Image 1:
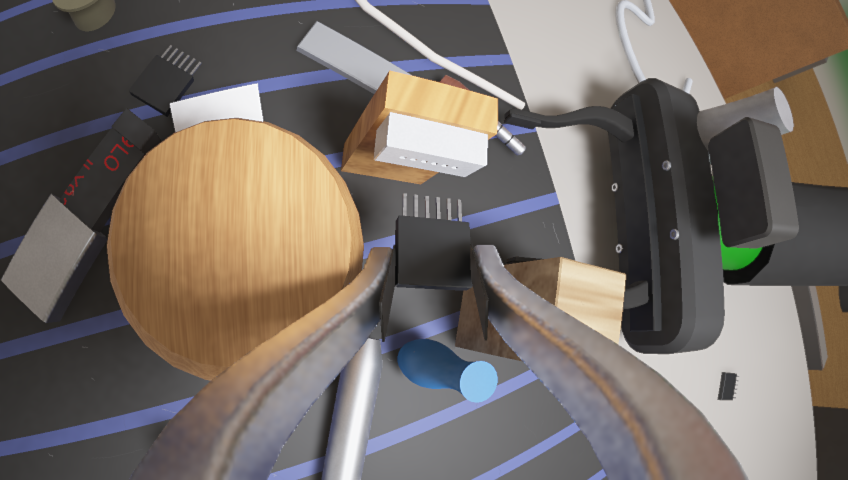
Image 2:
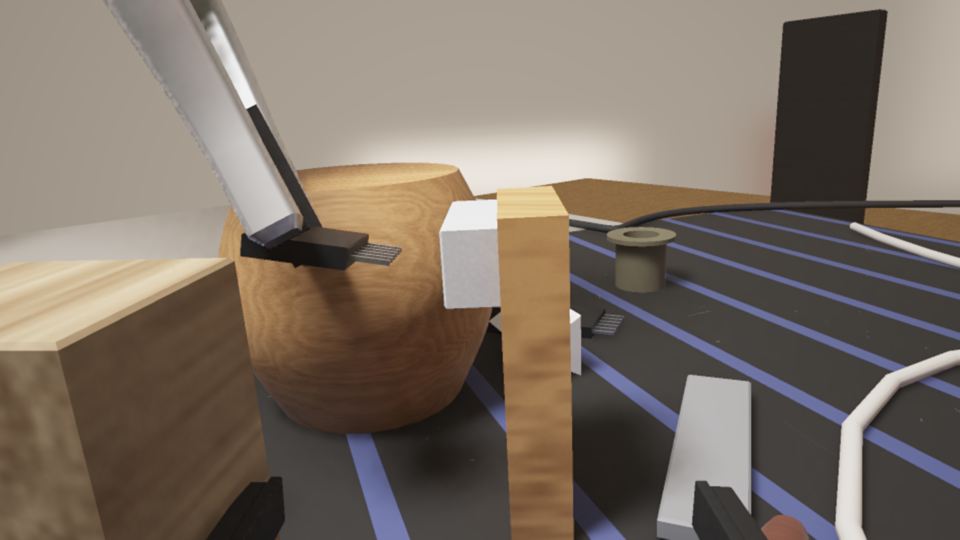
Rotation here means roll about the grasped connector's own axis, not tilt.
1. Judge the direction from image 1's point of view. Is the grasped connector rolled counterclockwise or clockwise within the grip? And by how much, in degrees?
18° clockwise
